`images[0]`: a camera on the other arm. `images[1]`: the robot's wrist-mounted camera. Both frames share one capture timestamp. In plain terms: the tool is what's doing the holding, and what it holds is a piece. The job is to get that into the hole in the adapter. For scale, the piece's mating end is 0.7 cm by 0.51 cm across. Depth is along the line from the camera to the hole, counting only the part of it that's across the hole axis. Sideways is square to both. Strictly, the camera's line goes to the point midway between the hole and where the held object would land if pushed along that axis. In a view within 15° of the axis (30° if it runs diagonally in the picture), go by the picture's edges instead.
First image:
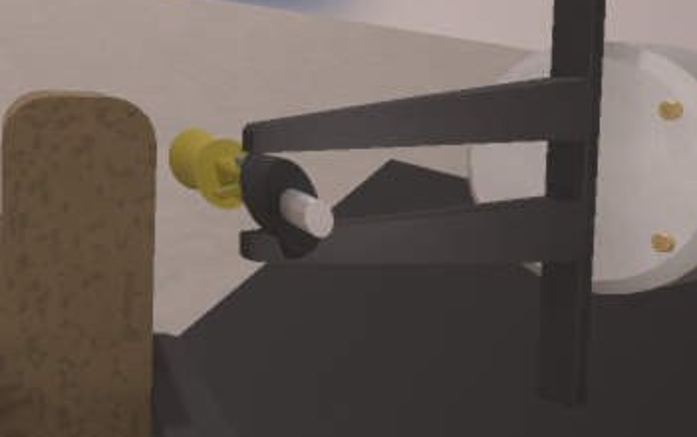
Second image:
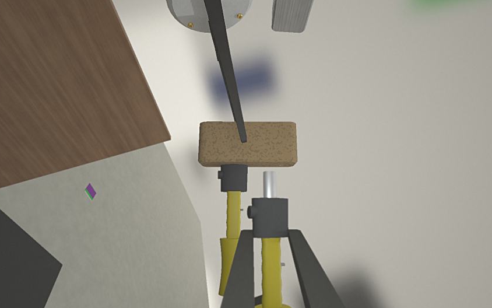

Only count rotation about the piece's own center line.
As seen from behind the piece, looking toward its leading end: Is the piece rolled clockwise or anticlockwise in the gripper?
clockwise
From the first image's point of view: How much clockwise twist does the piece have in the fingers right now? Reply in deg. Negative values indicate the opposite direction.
-19
